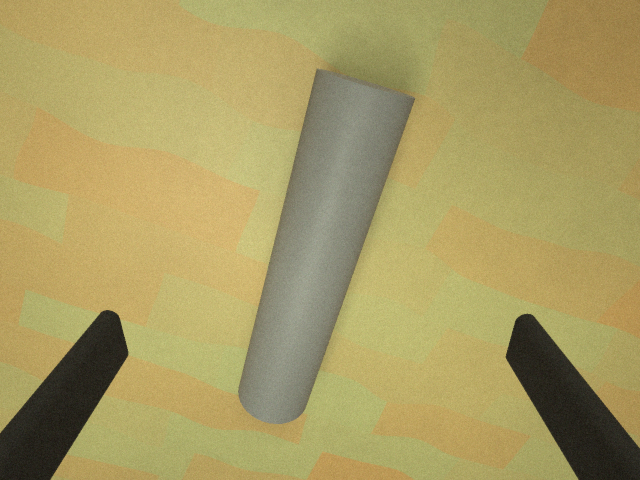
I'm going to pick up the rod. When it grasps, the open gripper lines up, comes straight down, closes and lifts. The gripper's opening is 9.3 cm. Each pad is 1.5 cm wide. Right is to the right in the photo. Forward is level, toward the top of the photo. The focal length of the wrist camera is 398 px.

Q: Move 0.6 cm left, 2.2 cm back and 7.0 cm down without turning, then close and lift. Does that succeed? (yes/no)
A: no

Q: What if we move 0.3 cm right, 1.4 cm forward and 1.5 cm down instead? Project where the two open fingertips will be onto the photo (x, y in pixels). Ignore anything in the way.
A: (151, 253) and (506, 257)

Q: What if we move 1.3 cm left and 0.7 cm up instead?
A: (56, 353) and (466, 356)
